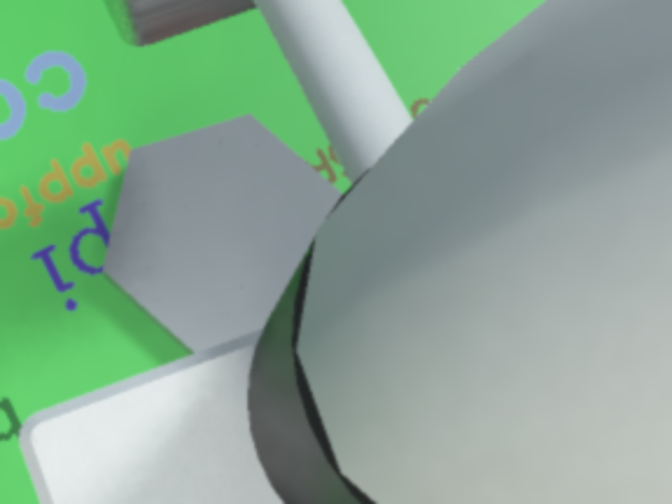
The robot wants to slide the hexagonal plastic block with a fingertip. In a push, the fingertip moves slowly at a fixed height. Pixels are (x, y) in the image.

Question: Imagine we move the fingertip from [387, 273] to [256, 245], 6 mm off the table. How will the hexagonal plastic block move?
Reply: It slides along with almost no turn.
